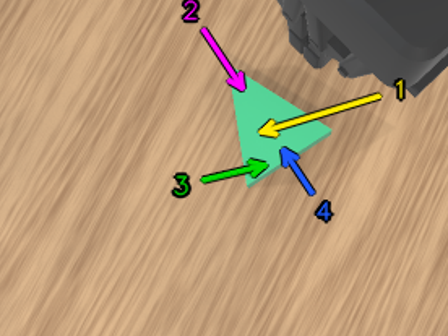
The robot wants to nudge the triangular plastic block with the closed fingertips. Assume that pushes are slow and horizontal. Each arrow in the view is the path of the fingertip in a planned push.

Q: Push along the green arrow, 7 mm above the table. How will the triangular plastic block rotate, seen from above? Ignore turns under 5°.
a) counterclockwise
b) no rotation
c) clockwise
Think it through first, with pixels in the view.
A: The push goes from (203, 179) to (264, 165).
In the view, it goes mostly right.
The center of mass is at (269, 128).
The push's line passes below the center of mass.
Pushing right, below the center of mass, turns it counterclockwise.
Answer: a
